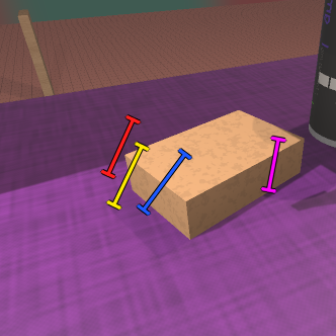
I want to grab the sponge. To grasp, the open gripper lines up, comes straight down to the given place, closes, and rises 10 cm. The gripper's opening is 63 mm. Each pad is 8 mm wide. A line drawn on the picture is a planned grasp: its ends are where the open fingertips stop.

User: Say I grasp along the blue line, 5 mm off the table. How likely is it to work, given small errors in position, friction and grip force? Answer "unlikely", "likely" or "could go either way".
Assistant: unlikely
